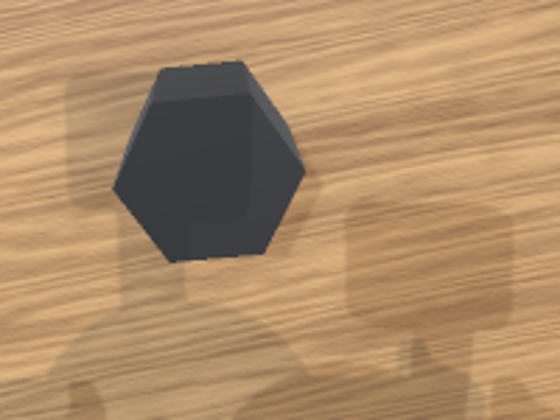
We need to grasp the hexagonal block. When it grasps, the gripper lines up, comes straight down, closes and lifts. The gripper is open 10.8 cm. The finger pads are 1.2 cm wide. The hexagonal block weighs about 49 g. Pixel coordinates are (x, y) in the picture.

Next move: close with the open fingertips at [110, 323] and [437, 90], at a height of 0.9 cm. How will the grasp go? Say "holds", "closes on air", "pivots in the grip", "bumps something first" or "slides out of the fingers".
slides out of the fingers
